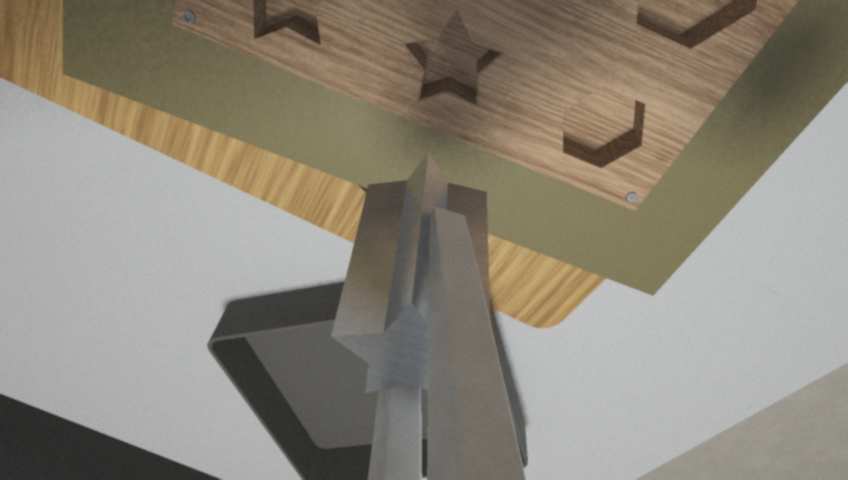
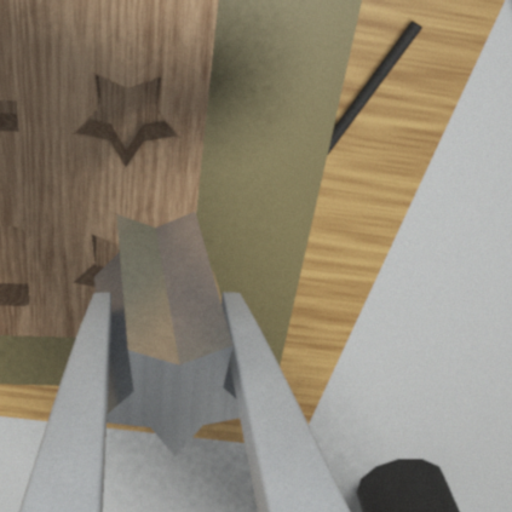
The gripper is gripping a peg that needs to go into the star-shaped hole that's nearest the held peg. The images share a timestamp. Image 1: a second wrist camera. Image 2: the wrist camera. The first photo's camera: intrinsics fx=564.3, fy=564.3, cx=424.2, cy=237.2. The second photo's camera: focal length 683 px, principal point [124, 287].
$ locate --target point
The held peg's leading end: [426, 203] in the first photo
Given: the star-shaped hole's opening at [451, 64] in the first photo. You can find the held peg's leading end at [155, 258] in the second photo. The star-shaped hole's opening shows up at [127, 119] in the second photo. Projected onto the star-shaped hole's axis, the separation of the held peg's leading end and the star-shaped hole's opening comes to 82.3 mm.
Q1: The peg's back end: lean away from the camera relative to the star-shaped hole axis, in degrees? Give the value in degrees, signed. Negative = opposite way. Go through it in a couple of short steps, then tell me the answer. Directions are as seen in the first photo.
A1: If it were straight, the peg would be seen about 34° from end-on
It's seen about 38° from end-on
Its back end leans 38 - 34 = 4° away from the camera, so its tip points toward the camera
Final answer: +4
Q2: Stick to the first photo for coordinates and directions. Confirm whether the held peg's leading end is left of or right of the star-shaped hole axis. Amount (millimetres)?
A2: left, 2.3 mm
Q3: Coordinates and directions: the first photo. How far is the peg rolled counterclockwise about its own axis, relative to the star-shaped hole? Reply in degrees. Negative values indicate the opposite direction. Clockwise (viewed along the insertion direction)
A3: +2
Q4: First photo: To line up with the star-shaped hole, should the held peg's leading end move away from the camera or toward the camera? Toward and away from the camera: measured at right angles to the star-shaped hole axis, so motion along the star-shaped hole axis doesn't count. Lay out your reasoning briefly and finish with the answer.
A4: The first photo: tip at [426, 203], star-shaped hole at [451, 64]
The second photo: tip at [155, 258], star-shaped hole at [127, 119]
Let g be the gap along the axis, d the offset away from the first photo's camera, and s the offset to the right in the first photo
s ≈ -2.3 mm
In the first photo it looks 34.5 mm out along the axis: 0.34 g + 0.94 d + 0.01 s = 34.5
In the second photo it looks 32.8 mm out along the axis: 0.4 g - 0.25 d - 0.88 s = 32.8
Solving: g = 81.5 mm, d = 7.3 mm
Final answer: toward
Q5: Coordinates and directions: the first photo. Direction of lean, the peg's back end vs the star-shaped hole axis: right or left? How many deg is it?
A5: right, 1°
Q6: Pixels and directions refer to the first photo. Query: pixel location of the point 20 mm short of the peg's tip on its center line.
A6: [421, 256]
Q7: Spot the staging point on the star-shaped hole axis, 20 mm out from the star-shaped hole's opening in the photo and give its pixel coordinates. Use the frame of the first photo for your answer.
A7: [449, 85]
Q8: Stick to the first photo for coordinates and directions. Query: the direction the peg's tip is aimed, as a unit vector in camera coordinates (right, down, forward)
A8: [0.07, -0.65, 0.75]
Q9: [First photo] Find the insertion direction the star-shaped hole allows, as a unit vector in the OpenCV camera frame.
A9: [0.08, -0.60, 0.80]
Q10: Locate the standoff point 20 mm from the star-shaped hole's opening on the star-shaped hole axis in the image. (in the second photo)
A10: [126, 145]
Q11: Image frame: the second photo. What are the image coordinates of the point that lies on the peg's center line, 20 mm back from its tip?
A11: [162, 307]
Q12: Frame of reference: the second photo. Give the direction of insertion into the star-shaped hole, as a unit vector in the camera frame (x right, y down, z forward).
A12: [0.01, -0.60, 0.80]
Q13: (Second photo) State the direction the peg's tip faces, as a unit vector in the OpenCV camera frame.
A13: [-0.05, -0.58, 0.82]
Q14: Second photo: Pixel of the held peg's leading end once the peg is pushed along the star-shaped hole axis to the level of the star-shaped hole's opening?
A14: [149, 120]
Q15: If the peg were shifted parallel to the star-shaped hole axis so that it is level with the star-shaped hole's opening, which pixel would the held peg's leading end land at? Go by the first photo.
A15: [442, 82]
